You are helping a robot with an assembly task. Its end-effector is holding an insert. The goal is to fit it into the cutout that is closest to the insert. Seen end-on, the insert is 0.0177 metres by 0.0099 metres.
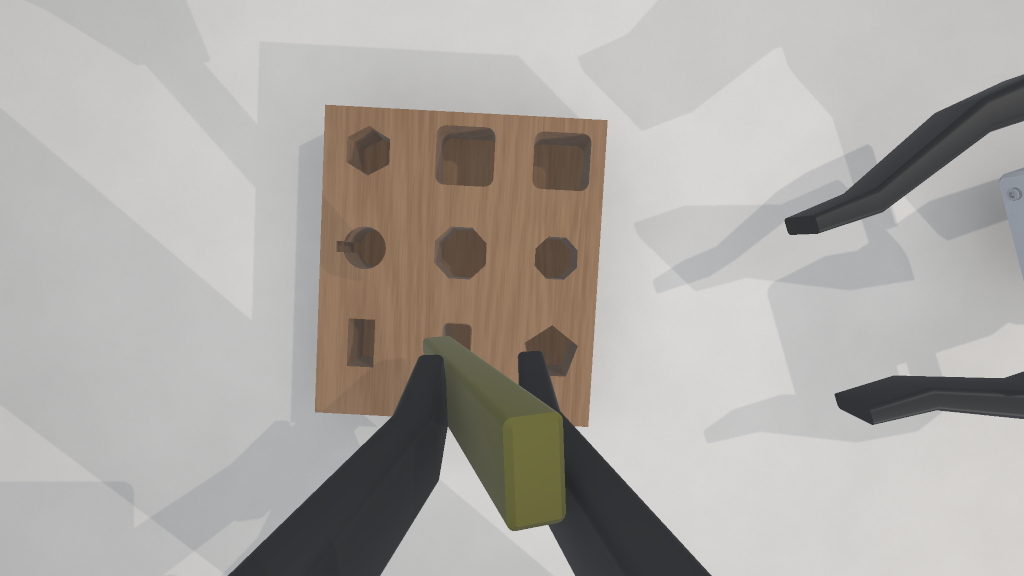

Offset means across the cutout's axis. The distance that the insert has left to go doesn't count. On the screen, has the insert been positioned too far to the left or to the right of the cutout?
It has been positioned too far to the left.

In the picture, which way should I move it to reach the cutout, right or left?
right

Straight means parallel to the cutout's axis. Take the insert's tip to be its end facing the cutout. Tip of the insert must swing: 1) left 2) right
2

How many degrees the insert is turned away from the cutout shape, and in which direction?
5° counterclockwise
